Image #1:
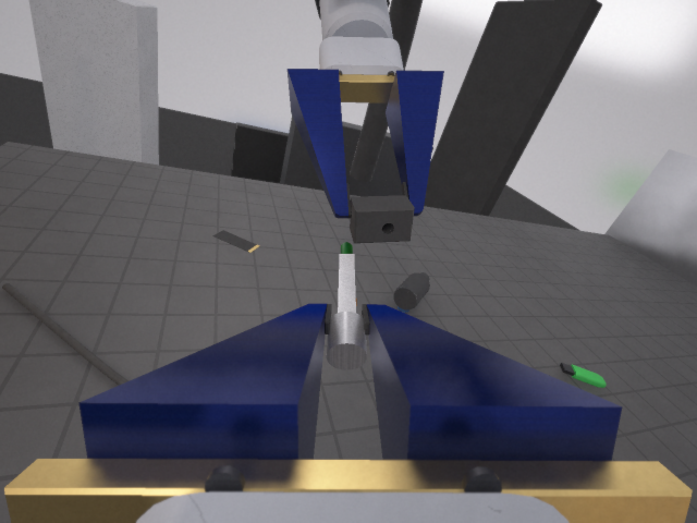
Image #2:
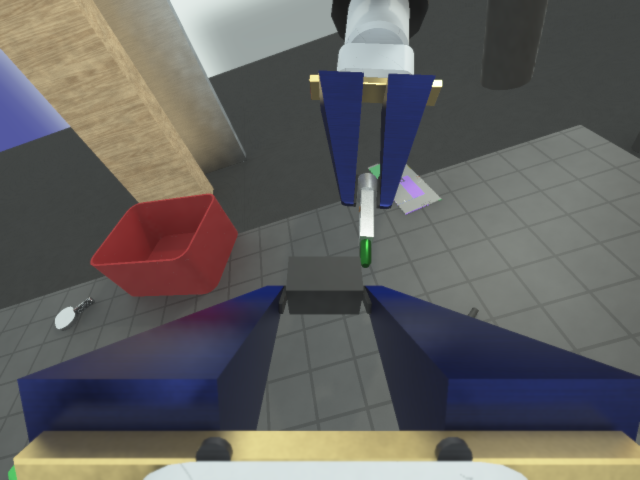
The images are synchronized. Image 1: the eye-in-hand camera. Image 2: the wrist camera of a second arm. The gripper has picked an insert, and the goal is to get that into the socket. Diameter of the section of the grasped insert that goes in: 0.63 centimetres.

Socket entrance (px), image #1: [388, 228]
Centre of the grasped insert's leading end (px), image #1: [346, 244]
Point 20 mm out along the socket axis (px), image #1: [396, 246]
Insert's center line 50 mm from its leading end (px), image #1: [346, 310]
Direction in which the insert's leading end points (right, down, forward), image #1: [-0.01, -0.58, 0.81]
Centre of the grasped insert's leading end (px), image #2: [365, 265]
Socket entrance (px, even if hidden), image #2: [319, 269]
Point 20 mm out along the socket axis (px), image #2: [319, 238]
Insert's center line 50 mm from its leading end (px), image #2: [366, 204]
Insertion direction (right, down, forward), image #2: [0.00, 0.75, -0.66]
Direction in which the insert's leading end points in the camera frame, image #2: [-0.11, 0.71, -0.70]
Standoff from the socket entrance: 6.3 mm
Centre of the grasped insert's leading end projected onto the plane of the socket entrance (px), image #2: [366, 276]
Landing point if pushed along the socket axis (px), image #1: [345, 239]
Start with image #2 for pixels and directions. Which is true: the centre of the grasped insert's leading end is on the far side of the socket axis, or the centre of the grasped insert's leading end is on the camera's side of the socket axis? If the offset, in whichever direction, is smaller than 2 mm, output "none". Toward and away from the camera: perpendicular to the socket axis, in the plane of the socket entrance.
Far side
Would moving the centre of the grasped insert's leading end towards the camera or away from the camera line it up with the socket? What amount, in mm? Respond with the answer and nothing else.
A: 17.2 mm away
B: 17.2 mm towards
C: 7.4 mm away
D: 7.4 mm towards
D
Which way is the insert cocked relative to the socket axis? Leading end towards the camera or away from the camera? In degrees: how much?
Towards, 4°
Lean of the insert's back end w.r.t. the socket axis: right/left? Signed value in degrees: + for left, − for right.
-6
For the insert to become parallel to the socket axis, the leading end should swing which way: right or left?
Right
